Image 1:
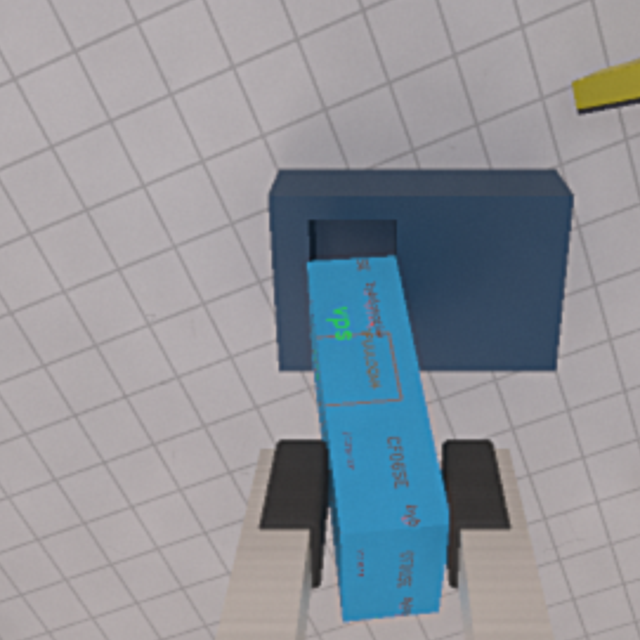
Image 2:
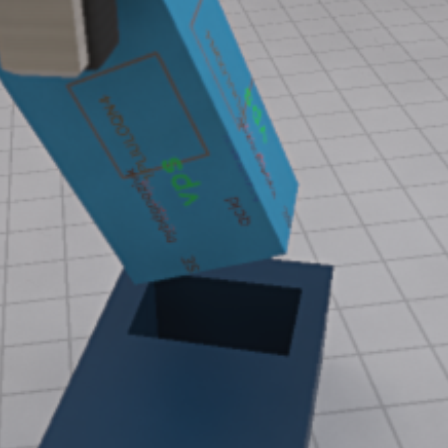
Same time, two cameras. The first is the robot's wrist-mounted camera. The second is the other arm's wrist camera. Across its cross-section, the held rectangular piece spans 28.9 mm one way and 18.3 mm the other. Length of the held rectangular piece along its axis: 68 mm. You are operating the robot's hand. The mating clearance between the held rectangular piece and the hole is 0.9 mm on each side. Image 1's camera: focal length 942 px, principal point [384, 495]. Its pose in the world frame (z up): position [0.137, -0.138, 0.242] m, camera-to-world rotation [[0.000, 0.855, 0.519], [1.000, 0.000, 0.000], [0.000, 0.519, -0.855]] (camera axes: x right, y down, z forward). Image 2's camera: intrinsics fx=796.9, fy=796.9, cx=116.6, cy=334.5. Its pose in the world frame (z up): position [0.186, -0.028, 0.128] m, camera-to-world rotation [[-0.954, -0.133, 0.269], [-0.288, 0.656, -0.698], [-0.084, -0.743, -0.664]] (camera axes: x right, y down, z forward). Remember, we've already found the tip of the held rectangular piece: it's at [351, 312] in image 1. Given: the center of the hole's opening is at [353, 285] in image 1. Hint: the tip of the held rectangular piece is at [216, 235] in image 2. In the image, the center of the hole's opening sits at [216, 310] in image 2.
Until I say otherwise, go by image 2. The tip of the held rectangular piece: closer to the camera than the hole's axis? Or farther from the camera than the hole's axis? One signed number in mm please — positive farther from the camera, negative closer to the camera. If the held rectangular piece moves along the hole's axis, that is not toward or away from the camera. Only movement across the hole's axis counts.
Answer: -0.1

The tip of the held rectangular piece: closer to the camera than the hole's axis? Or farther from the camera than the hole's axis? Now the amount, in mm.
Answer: Closer, 0.1 mm

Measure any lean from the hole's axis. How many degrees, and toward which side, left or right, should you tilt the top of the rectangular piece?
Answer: 23 degrees, right

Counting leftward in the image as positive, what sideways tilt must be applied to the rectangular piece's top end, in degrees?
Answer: -23°

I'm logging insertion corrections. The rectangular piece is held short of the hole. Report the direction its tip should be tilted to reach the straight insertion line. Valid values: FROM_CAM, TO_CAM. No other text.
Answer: TO_CAM
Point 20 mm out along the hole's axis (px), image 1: [350, 315]
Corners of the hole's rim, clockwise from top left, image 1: [308, 219], [396, 219], [395, 346], [313, 346]
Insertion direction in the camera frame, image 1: [0.00, -0.52, 0.85]
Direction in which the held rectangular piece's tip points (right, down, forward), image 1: [-0.13, -0.80, 0.59]
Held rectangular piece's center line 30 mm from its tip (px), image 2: [140, 97]
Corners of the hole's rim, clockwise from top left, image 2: [153, 271], [302, 288], [288, 356], [126, 334]
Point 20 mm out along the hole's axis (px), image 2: [216, 225]
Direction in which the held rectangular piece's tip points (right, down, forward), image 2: [0.47, 0.65, 0.60]
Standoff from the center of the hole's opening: 18.0 mm
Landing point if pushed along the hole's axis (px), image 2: [216, 311]
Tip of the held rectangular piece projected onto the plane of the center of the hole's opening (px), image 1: [354, 285]

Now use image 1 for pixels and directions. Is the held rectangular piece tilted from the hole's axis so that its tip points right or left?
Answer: Left

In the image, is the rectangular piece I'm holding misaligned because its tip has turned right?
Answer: No
